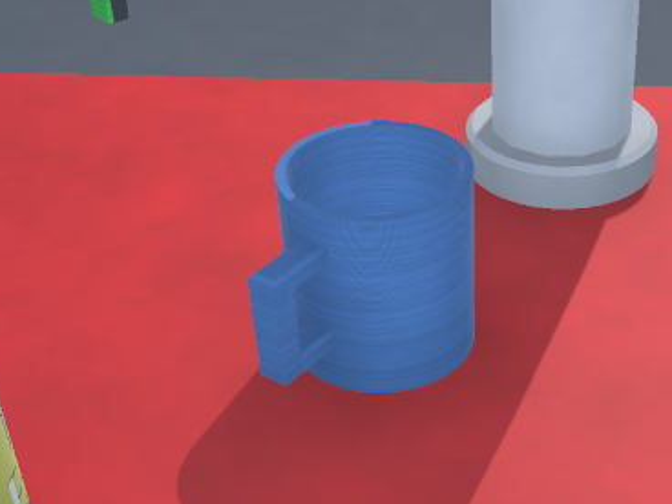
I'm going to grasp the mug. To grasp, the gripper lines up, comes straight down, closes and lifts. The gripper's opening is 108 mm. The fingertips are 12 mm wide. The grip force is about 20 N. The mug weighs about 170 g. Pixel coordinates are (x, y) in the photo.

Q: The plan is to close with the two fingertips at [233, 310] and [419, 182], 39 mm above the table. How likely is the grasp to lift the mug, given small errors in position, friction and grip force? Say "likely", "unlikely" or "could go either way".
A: could go either way
